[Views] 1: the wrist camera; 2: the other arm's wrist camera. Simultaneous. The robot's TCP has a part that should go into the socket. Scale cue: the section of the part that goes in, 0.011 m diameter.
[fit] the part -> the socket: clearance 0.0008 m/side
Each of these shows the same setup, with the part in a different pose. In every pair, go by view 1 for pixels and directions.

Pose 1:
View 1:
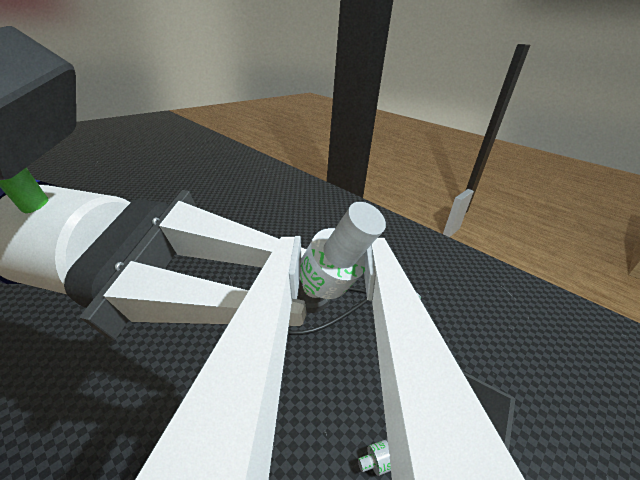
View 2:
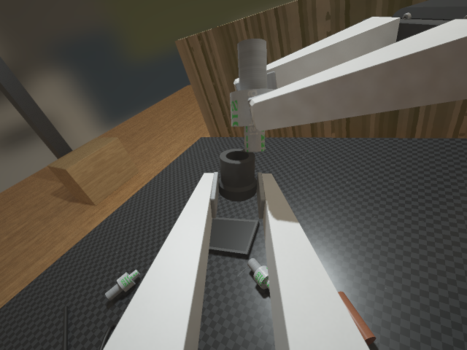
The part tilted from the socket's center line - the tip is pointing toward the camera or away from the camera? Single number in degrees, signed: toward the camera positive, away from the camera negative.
-1
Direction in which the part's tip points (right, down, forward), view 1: [-0.37, 0.56, 0.74]

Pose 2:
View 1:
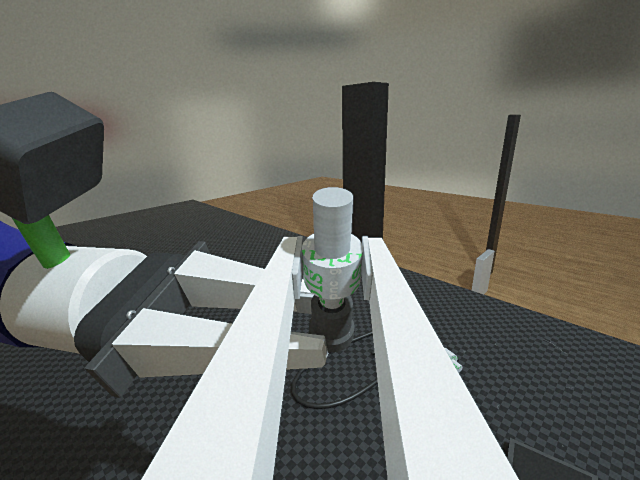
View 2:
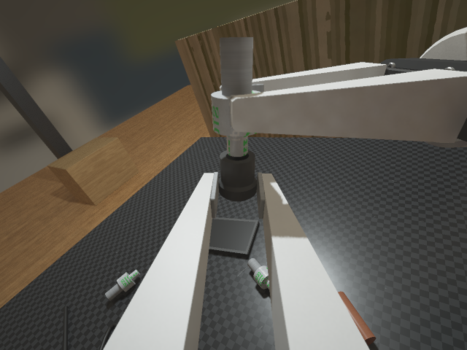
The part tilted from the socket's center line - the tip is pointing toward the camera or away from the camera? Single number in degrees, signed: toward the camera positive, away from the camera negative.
0
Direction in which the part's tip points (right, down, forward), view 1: [0.02, 0.80, 0.60]
